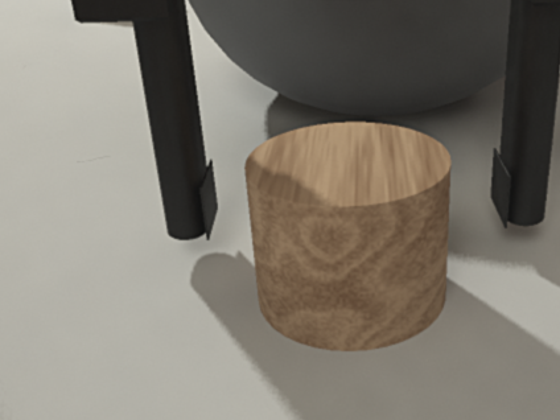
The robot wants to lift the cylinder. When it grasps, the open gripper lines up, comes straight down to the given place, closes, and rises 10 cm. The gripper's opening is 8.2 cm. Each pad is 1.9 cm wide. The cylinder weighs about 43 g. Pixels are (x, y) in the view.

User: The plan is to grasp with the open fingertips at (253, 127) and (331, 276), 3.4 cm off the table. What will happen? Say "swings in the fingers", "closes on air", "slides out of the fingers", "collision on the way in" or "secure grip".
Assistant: secure grip
